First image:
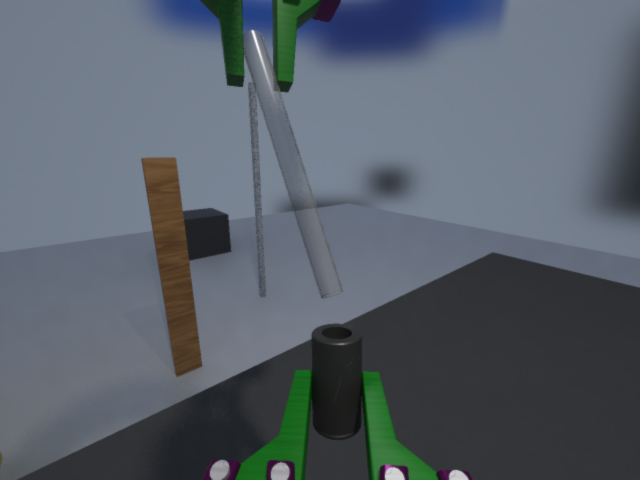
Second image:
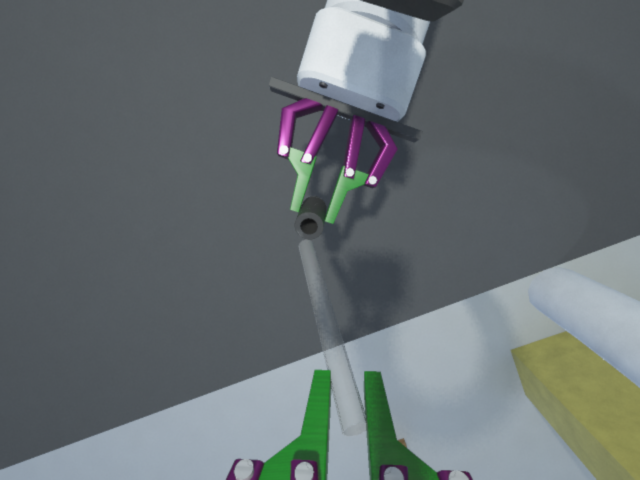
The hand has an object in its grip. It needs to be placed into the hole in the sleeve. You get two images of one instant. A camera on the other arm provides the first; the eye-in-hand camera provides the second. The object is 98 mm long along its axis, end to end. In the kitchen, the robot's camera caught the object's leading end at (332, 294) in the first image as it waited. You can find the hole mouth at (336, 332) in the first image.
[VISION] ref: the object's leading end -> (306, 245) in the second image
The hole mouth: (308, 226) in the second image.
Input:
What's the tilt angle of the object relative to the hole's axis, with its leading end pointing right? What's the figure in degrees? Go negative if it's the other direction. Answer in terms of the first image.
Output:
+17
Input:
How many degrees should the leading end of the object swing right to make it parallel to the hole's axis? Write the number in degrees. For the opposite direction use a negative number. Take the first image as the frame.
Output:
-17
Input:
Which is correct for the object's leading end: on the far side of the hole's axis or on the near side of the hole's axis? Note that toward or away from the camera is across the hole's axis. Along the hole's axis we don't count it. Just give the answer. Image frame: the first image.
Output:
Far side
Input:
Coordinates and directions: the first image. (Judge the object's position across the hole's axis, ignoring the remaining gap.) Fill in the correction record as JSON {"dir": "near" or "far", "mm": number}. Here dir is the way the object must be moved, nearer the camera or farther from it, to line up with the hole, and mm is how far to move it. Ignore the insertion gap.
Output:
{"dir": "near", "mm": 7}
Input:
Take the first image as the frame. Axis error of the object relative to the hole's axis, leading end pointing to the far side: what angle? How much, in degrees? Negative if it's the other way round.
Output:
-4
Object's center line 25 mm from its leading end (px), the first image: (311, 228)
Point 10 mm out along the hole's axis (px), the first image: (336, 304)
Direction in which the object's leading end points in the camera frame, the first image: [0.30, 0.95, 0.00]
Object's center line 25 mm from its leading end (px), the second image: (313, 274)
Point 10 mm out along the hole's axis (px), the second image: (307, 233)
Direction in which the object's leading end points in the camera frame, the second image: [-0.19, -0.56, 0.81]
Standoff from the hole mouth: 12 mm
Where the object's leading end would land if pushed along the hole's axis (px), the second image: (308, 237)
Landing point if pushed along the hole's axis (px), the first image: (332, 324)
